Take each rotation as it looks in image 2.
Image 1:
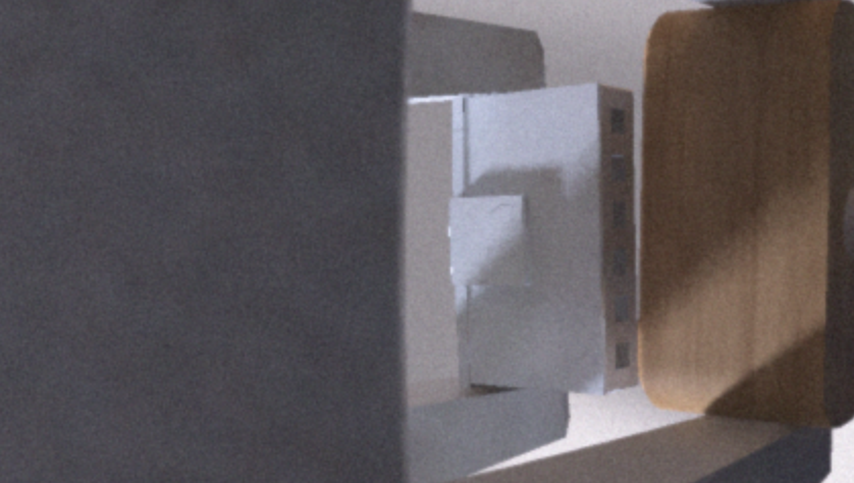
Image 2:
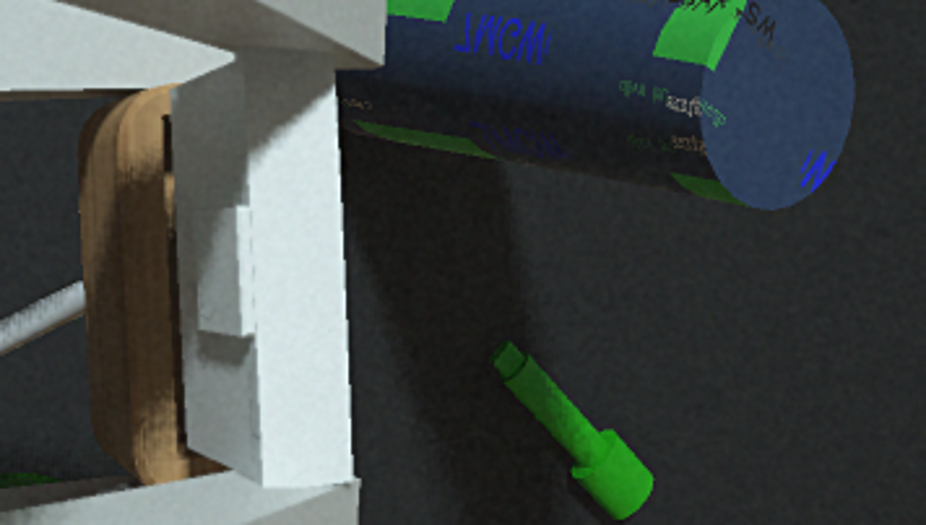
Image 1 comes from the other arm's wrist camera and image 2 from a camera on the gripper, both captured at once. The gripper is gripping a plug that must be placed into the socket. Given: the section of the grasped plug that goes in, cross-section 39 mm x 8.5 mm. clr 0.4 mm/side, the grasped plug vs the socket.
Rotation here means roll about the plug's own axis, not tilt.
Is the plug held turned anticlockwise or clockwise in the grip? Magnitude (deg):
6 deg anticlockwise

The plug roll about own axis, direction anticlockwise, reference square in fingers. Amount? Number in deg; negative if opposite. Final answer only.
6

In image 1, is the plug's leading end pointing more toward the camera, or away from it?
toward
